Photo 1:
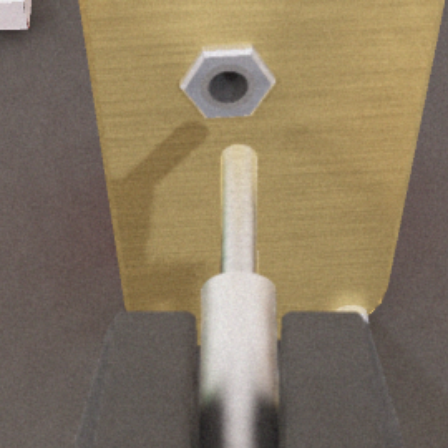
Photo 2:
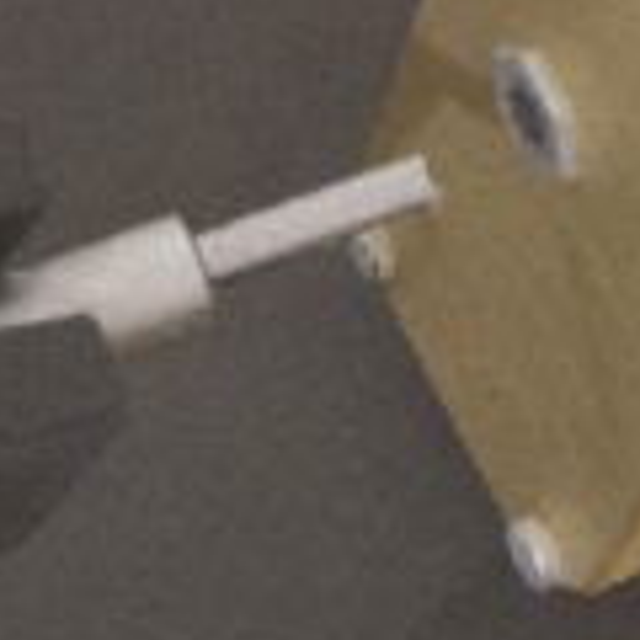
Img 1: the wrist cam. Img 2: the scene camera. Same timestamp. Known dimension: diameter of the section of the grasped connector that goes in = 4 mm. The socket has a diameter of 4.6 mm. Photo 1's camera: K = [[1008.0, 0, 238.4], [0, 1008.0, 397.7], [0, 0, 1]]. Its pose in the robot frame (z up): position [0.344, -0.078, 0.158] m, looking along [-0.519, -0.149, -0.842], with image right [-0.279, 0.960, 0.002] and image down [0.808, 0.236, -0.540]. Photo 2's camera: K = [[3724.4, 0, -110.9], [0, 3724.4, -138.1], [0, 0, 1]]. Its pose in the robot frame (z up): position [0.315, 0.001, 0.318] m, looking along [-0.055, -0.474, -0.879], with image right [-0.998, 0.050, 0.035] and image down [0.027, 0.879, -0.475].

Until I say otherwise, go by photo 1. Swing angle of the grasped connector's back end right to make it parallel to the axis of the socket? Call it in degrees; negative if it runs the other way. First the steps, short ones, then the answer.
Tip at (238, 151)
30 mm back along its center line: (238, 395)
If it were straight, that would be at (266, 372)
The difference has a component of 30.6 px left
At about 10.17 px/mm, that's 30.6 / 10.17 = 3.0 mm
Its back end leans asin(3.0 / 30) = 6° that way, so its tip points right
So: 6
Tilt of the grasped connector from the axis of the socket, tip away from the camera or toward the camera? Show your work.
Tip at (238, 151)
30 mm back along its center line: (238, 395)
If it were straight, that would be at (266, 372)
The difference has a component of 24.0 px away from the camera
At about 5.58 px/mm, that's 24.0 / 5.58 = 4.3 mm
Its back end leans asin(4.3 / 30) = 8° that way, so its tip points toward the camera
So: Toward
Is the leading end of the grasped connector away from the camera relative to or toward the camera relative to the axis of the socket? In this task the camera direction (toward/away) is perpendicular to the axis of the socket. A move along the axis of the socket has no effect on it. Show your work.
Photo 1: tip at (238, 151), socket at (228, 87)
Photo 2: tip at (432, 177), socket at (527, 116)
Let g be the gap along the axis, d the offset away from photo 1's camera, and s the offset to the right in photo 1
s ≈ 0.3 mm
In photo 1 it looks 7.1 mm out along the axis: 0.65 g + 0.76 d = 7.1
In photo 2 it looks 7.8 mm out along the axis: 0.94 g + 0.32 d - 0.14 s = 7.8
Solving: g = 7.3 mm, d = 3.1 mm
So: Away
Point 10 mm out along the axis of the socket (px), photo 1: (235, 149)
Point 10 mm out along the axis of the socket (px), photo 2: (402, 167)
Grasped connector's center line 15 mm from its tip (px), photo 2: (233, 251)
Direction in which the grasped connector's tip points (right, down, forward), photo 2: [0.94, -0.34, 0.05]
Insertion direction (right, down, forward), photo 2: [0.91, -0.34, 0.22]
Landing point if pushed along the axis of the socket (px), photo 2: (523, 140)
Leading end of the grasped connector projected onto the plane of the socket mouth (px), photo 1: (233, 107)
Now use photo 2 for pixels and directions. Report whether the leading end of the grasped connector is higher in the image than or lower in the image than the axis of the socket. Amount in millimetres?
1.5 mm lower
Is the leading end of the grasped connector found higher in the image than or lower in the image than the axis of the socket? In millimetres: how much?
1.5 mm lower
